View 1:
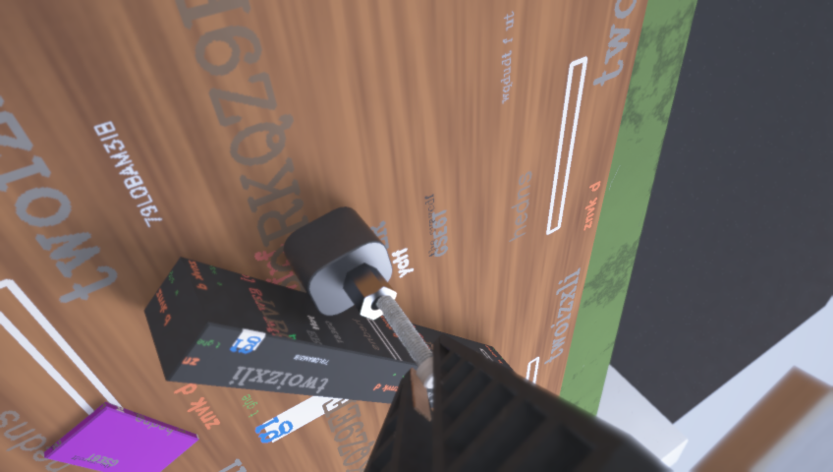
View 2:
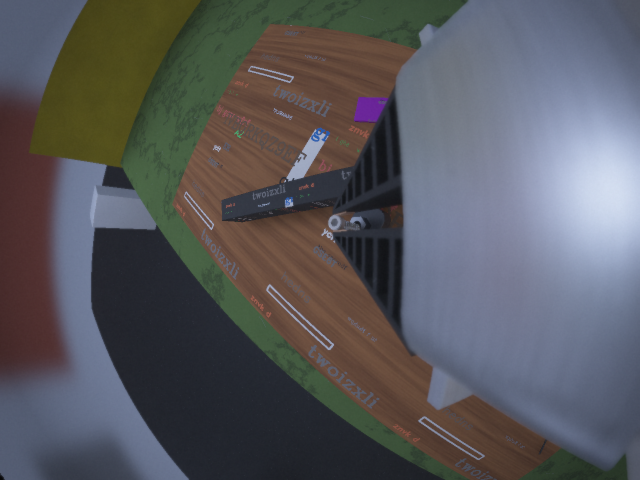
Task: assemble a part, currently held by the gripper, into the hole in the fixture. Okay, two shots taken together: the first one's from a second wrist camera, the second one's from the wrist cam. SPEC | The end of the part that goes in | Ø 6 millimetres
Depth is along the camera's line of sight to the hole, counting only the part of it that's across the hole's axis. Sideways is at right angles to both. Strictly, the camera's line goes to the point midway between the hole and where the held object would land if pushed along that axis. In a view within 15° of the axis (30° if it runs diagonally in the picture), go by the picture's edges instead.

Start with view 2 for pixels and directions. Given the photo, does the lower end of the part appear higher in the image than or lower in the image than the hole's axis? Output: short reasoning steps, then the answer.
Leading end at (356, 228), hole at (356, 225)
Gap along the axis ≈ 0.6 mm
Pushed straight in, it lands at (356, 228)
Its miss has a component of 2.9 px down in the image
Scale that way ≈ 1.37 px/mm
Offset = 2.9 / 1.37 = 2.1 mm
Answer: Lower
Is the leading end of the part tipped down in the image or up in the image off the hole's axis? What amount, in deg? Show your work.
Leading end at (356, 228)
30 mm back along its center line: (337, 223)
If it were straight, that would be at (339, 225)
The difference has a component of 2.4 px up in the image
At about 1.62 px/mm, that's 2.4 / 1.62 = 1.5 mm
Its tail end leans asin(1.5 / 30) = 3° that way, so its leading end points down in the image
Answer: Down, 3 degrees
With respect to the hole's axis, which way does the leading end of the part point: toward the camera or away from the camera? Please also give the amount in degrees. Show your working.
If it were straight, the part would be seen about 20° from end-on
It's seen about 24° from end-on
Its tail end leans 24 - 20 = 4° away from the camera, so its leading end points toward the camera
Answer: Toward, 4 degrees
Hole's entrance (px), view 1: (378, 303)
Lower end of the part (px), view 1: (384, 300)
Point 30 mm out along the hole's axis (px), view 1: (426, 368)
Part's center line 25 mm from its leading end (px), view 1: (423, 357)
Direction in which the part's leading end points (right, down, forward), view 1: [-0.51, -0.63, 0.58]
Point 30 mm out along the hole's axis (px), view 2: (340, 222)
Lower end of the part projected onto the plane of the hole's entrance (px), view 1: (383, 299)
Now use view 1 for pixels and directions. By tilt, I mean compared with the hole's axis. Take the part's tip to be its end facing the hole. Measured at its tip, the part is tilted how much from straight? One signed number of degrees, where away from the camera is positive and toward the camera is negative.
-4°
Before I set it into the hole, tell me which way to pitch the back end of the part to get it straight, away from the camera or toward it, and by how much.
Toward the camera by 4°
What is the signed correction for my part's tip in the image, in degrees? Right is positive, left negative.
-2°
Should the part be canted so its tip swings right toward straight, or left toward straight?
Left
